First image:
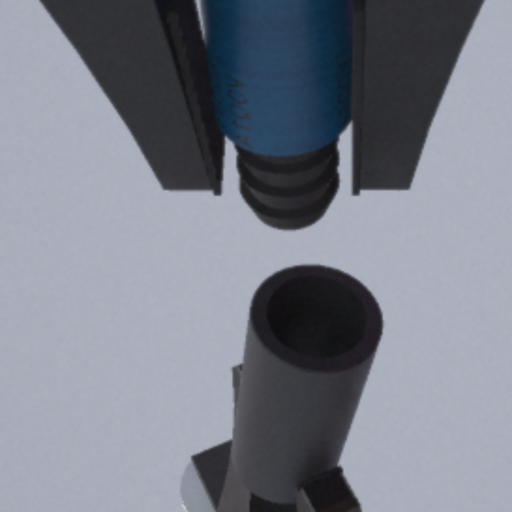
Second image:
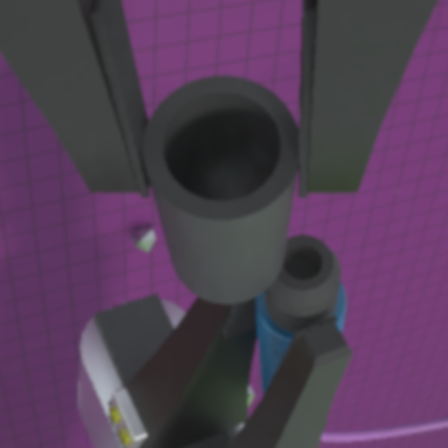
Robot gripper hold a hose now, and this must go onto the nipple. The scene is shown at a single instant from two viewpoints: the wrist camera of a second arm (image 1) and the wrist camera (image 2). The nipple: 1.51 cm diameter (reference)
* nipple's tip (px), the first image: x=290, y=200
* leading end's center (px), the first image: x=317, y=315
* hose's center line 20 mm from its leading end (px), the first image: x=301, y=384
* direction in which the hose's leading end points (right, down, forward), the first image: [0.16, -0.68, -0.72]
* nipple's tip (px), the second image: x=302, y=262
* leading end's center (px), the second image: x=227, y=248
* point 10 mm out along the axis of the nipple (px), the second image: x=304, y=238
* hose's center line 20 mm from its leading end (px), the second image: x=225, y=211
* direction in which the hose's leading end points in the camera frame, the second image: [-0.04, 0.32, 0.95]
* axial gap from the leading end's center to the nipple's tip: 11 mm
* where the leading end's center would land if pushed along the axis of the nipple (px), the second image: x=230, y=273
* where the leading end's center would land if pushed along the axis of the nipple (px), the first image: x=315, y=270

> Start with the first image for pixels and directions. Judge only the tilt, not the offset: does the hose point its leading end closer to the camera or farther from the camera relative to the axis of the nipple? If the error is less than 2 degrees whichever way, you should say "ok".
ok

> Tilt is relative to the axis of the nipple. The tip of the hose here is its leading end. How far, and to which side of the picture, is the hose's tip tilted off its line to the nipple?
9° to the right

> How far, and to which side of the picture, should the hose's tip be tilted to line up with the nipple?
9° to the left

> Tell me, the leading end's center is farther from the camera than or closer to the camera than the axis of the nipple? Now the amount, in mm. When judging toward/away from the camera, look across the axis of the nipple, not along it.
14 mm closer

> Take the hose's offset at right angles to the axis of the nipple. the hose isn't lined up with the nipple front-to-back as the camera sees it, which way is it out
forward, toward the camera

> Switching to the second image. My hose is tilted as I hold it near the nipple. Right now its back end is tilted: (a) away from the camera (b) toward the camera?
b
